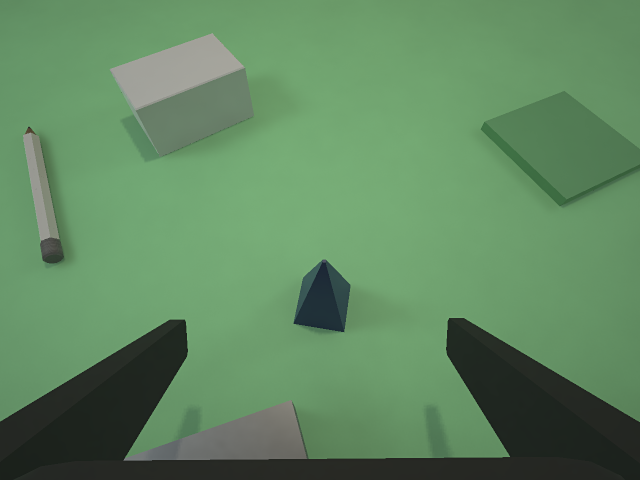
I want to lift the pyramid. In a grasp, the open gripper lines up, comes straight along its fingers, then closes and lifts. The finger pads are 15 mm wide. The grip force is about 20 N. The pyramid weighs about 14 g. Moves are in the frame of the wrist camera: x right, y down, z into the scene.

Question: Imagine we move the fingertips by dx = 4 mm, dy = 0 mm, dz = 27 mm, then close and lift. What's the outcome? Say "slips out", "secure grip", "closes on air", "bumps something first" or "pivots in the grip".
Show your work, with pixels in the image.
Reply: Open fingertips: (217, 321) and (434, 320)
Their height above the table: 35 mm
Way in: clear.
Between the pads: nothing. They close 13 mm short of it.
Answer: closes on air
